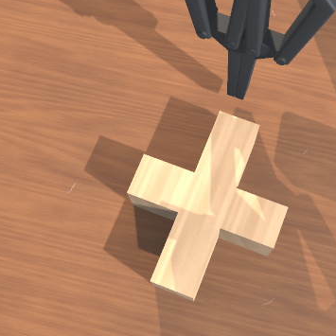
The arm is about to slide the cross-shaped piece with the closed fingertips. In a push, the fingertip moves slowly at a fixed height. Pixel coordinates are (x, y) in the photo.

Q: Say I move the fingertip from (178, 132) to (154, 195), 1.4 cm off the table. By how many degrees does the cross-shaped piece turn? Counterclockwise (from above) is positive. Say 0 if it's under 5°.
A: 23
